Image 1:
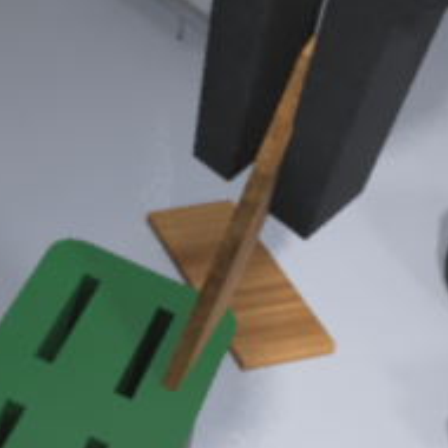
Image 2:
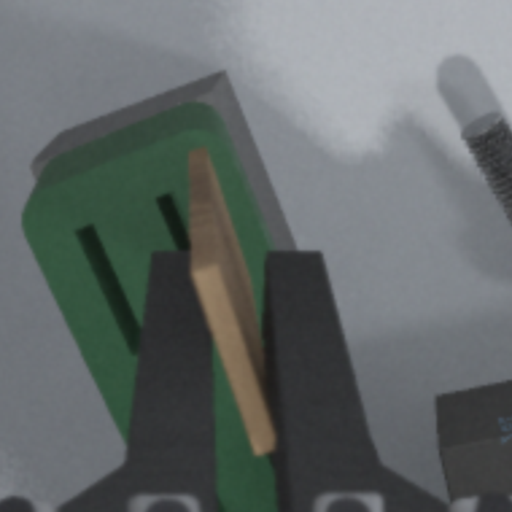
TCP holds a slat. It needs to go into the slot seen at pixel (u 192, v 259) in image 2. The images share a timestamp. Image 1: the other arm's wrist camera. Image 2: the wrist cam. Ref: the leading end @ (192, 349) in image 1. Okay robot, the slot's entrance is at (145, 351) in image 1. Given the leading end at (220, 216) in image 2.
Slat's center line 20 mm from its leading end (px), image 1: (230, 263)
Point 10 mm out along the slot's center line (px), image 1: (162, 310)
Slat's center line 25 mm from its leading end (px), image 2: (225, 262)
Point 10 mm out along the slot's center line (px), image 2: (193, 278)
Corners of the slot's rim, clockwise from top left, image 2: (154, 198), (173, 190), (229, 319), (210, 326)
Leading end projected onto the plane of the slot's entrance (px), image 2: (220, 216)
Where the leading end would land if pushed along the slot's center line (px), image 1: (192, 349)

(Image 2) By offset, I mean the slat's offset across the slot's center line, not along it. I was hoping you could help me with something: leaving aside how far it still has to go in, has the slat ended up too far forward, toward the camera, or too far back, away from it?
forward

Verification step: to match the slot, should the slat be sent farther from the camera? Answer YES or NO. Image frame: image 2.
YES

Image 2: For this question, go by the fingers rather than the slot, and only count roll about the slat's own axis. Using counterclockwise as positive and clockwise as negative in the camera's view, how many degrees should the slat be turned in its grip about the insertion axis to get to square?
-19°

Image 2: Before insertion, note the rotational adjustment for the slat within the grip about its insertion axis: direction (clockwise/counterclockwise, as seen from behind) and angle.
Clockwise, 19°

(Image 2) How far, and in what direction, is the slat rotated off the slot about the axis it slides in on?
4 degrees clockwise

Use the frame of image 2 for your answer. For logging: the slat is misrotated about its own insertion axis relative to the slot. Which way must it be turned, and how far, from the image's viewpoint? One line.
counterclockwise 4 degrees

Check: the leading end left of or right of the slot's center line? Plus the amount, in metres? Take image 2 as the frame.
0.0053 m right

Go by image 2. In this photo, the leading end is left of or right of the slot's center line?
Right
